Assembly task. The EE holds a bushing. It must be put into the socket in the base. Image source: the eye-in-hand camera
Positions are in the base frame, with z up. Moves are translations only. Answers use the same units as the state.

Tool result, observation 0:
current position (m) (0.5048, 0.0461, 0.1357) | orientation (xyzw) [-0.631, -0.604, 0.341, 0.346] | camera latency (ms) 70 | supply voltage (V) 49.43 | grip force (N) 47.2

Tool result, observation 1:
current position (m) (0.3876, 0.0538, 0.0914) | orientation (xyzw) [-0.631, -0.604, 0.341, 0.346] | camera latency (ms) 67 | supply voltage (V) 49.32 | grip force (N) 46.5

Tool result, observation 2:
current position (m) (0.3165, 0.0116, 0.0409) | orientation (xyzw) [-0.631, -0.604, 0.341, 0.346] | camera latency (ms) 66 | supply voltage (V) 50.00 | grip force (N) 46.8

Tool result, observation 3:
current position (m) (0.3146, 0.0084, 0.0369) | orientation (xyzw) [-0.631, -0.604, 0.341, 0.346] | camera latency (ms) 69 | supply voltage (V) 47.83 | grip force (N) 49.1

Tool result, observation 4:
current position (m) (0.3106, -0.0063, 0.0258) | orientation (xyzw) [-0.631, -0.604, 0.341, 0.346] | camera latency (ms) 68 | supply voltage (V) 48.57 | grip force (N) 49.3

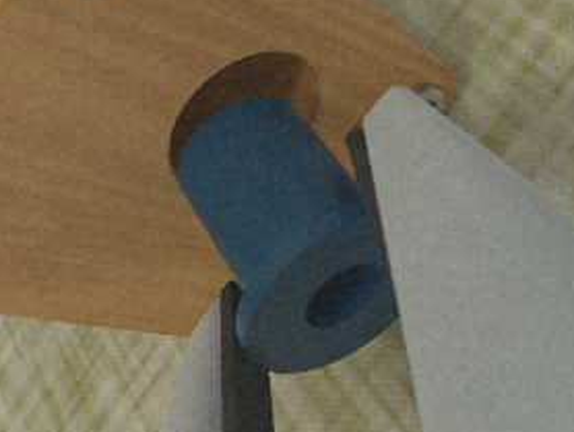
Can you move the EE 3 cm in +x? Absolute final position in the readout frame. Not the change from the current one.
(0.3406, -0.0063, 0.0258)
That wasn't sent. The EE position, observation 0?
(0.5048, 0.0461, 0.1357)
